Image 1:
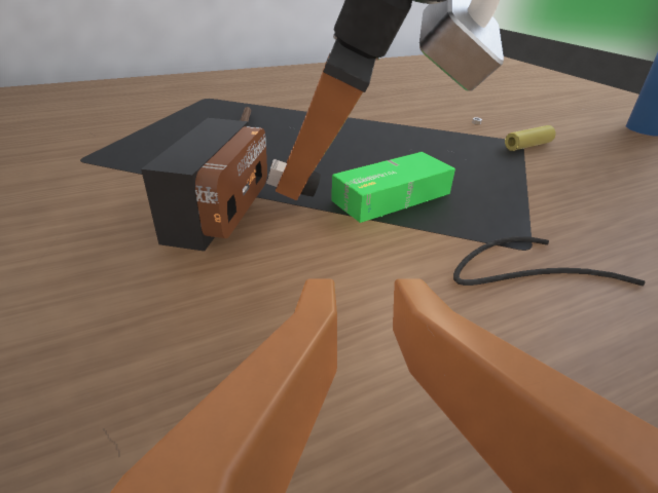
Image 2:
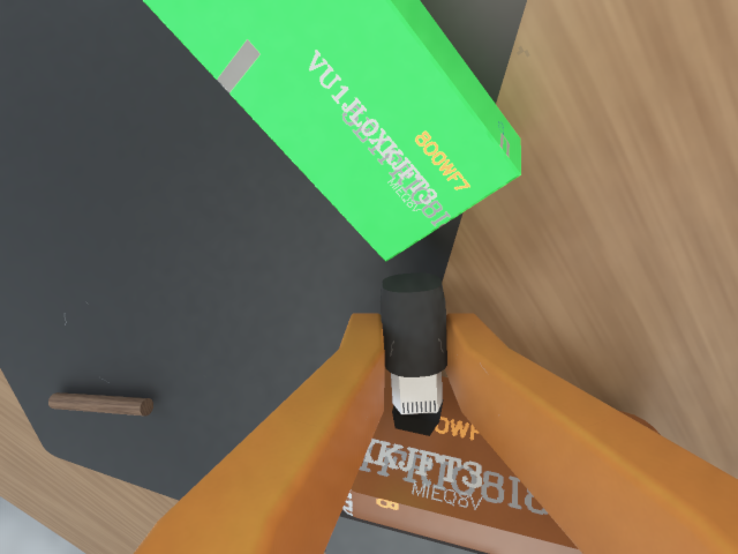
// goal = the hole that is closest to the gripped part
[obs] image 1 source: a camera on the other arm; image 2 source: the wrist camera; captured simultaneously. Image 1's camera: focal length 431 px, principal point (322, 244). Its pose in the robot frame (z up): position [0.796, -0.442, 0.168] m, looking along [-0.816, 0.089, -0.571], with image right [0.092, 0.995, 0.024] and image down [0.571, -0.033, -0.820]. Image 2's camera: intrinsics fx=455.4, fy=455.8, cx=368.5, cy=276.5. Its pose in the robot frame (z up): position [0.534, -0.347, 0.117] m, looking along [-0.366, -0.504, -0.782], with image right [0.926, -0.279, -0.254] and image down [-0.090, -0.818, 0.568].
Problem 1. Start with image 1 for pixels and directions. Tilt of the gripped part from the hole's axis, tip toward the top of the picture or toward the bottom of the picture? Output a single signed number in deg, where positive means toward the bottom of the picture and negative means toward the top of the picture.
-11.6

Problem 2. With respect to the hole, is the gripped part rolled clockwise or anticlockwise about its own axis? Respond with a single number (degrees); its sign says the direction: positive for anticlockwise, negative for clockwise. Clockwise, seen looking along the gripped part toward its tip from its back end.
14.7

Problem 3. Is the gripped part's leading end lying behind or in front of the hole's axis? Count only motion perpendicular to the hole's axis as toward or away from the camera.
in front

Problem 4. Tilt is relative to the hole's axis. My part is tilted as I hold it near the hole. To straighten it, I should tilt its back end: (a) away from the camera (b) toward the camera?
b
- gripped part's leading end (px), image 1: (270, 170)
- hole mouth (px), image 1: (258, 172)
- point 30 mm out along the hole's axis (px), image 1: (296, 176)
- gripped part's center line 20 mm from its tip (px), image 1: (295, 178)
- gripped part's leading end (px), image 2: (417, 400)
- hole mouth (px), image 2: (416, 412)
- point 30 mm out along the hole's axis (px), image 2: (422, 344)
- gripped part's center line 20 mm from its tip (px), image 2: (414, 339)
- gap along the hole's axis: 9.5 mm
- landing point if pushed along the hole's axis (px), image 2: (415, 419)
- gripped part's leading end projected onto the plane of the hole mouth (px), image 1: (258, 169)

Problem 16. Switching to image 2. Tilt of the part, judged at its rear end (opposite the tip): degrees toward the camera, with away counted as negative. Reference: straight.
-18.5°

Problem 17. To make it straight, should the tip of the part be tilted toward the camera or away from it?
The tip should be tilted 18.5° away from the camera.

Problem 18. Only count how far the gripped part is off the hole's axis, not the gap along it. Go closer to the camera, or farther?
Farther.

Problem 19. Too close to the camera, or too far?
Too close.
